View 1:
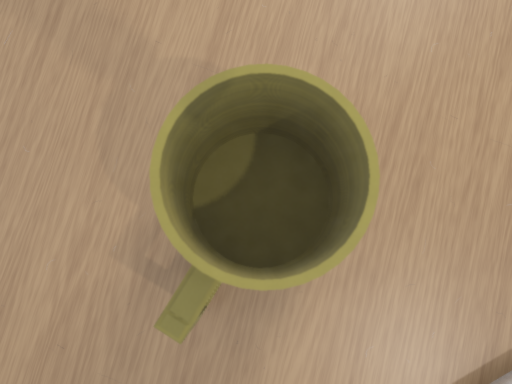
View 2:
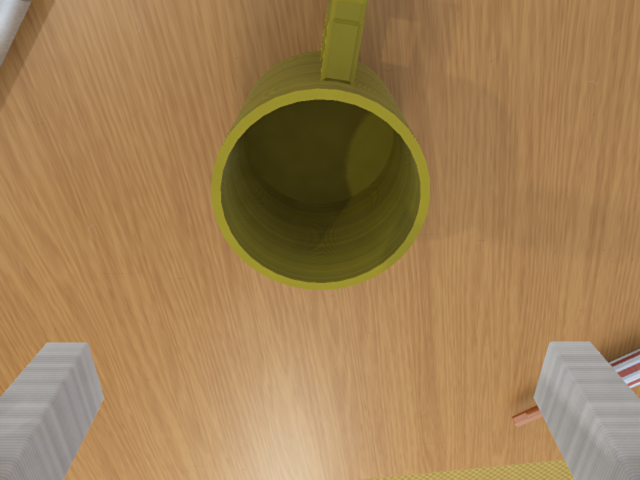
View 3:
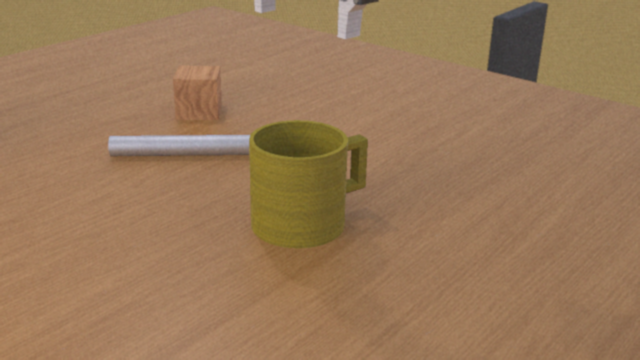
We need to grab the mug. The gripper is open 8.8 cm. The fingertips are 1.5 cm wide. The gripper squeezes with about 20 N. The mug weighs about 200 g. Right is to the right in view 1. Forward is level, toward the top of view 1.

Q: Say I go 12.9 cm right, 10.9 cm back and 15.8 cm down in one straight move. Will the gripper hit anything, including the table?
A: No.
